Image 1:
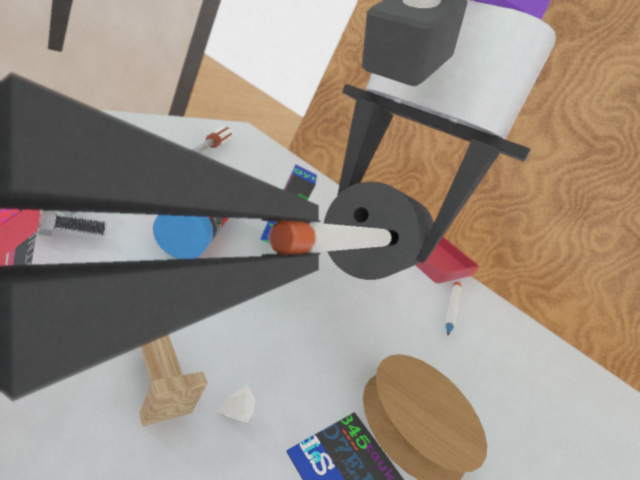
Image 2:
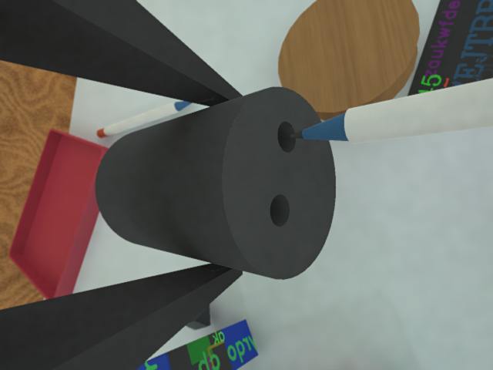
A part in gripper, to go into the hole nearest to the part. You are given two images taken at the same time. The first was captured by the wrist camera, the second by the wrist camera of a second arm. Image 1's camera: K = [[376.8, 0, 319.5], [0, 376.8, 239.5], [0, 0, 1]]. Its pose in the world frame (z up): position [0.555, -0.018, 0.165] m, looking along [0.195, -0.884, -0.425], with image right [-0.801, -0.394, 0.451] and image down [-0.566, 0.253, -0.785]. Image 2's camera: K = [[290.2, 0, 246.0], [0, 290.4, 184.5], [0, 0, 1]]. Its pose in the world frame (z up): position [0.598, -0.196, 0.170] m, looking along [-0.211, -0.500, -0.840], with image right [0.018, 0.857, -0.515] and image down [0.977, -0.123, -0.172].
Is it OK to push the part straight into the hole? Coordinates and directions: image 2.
Yes. It's lined up and straight, so slide it straight in.
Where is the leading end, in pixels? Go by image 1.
(390, 237)
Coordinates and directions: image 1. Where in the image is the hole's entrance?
(390, 237)
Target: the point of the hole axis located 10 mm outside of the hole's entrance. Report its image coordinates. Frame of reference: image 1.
(386, 237)
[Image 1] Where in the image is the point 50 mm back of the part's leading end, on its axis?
(365, 237)
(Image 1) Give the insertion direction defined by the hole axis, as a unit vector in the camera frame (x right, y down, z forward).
[0.40, -0.01, 0.92]
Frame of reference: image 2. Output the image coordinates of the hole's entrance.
(287, 137)
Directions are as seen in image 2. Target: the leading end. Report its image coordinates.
(291, 136)
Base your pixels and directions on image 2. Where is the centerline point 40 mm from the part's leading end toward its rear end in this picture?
(450, 109)
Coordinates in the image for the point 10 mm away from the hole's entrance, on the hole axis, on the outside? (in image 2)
(315, 132)
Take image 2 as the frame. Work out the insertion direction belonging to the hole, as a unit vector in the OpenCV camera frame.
[-0.73, 0.02, 0.69]
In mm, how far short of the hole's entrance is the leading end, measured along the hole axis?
1.5 mm
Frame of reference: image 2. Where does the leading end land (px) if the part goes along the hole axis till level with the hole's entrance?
(287, 137)
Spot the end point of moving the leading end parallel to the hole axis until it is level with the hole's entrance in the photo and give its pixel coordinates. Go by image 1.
(390, 237)
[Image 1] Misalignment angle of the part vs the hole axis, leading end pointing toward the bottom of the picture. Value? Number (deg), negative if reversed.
0.0
